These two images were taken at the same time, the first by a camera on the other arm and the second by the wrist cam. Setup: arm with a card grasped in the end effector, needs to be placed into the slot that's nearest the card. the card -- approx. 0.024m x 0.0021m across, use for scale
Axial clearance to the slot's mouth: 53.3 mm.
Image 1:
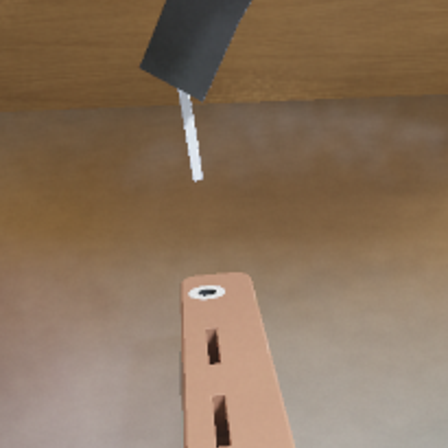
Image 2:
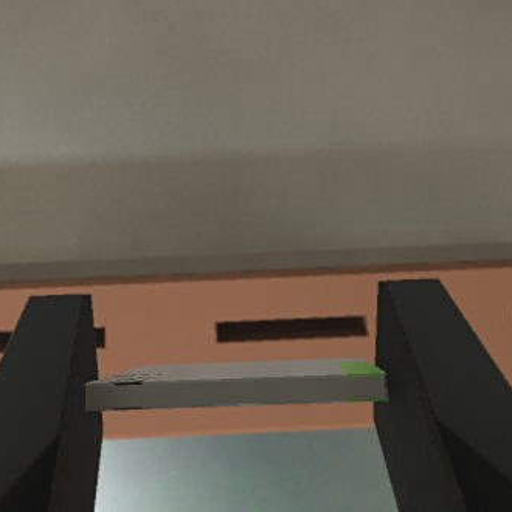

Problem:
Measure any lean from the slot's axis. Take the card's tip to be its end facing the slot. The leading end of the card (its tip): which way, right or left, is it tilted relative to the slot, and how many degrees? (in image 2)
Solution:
Right, 6°
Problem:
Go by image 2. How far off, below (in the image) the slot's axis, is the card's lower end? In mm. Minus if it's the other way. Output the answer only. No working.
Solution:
1
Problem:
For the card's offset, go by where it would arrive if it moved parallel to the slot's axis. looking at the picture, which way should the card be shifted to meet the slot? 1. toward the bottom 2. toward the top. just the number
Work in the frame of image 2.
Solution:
2
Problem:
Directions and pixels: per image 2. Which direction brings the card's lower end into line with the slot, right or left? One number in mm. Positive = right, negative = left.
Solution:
9
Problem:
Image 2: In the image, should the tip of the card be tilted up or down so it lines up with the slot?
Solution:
up
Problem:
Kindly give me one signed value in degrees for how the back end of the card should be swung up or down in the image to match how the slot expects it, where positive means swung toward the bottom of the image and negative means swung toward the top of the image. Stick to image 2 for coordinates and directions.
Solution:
+4°
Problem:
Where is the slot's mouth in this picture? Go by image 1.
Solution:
[212, 345]
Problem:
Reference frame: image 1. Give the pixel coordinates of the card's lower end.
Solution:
[196, 164]
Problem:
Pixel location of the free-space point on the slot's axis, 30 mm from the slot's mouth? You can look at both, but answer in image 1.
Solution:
[203, 245]
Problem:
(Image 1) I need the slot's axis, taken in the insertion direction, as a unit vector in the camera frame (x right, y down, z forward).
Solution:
[0.06, 0.86, 0.51]
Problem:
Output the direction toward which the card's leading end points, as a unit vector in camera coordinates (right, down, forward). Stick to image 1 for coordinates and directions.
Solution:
[0.12, 0.80, 0.59]
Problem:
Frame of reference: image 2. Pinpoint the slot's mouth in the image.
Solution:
[292, 328]
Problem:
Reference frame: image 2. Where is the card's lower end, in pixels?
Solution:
[253, 371]
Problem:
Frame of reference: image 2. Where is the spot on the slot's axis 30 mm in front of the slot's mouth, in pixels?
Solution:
[312, 345]
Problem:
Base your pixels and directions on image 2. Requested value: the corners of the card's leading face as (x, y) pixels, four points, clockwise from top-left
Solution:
[146, 365], [362, 357], [363, 377], [147, 385]
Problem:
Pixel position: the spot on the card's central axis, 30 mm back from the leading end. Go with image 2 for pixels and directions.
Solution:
[235, 390]
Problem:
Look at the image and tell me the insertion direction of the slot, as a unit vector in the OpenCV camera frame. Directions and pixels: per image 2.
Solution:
[-0.01, 0.17, 0.99]
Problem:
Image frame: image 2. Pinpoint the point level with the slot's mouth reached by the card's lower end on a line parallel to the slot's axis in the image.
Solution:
[237, 332]
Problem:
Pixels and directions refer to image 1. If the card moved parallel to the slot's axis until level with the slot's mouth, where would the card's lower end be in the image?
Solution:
[215, 358]
